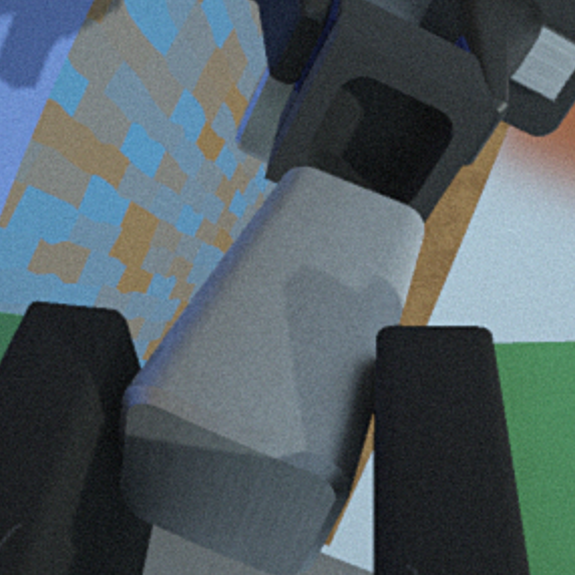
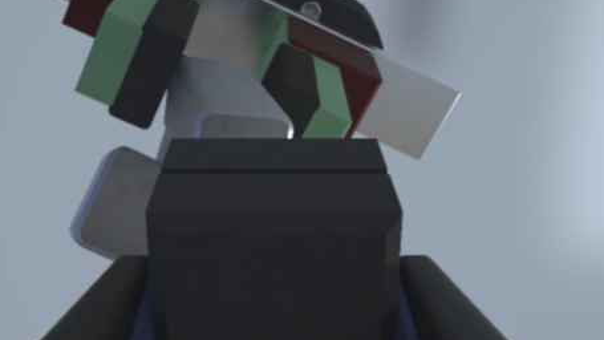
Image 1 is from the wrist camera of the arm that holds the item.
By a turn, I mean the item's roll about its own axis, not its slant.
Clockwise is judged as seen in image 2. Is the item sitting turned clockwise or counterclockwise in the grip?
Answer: Counterclockwise
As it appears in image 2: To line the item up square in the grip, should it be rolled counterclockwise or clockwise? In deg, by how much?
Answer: Clockwise, 17°
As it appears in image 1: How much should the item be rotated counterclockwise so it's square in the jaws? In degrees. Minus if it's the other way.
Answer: 17
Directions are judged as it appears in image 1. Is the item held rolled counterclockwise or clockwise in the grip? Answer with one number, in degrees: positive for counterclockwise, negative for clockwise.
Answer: -17
